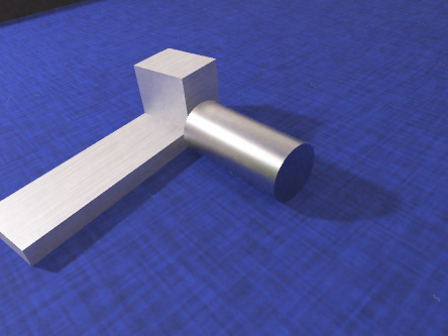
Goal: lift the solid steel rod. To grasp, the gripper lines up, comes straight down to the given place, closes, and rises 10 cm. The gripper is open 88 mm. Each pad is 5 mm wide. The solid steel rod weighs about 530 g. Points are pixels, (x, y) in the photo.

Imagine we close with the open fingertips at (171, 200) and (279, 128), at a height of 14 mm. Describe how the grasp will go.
It's held firmly, and lifts cleanly.
